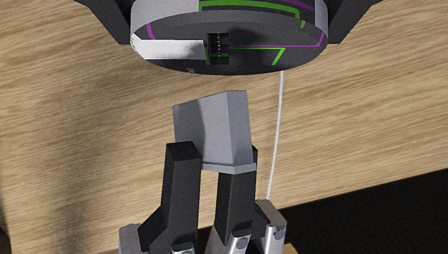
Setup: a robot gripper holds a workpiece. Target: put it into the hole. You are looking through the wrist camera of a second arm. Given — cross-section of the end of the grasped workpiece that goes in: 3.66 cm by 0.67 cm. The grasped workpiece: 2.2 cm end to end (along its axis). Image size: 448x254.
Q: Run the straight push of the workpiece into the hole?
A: No. Swing the workpiece's back end 5.6 degrees to the left and 2.4 degrees toward the viewer, pivoting on its leading end. Roll it 32.0 degrees anticlockwise, as seen from its back end. Shift the workpiece 5 mm to the right and 12 mm away from the viewer. Then guide it straight in.
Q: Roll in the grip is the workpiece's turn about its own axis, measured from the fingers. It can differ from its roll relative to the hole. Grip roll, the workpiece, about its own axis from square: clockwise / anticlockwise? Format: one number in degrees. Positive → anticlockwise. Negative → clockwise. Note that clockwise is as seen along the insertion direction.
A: -10.8
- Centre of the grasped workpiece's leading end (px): (204,99)
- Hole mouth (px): (218,51)
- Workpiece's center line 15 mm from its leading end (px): (208,146)
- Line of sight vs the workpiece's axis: 84.2 degrees
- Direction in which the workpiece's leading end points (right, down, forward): [-0.09, -1.00, 0.00]
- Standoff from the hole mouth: 19 mm
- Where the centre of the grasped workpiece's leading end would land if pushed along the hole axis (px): (204,40)
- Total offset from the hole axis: 13 mm
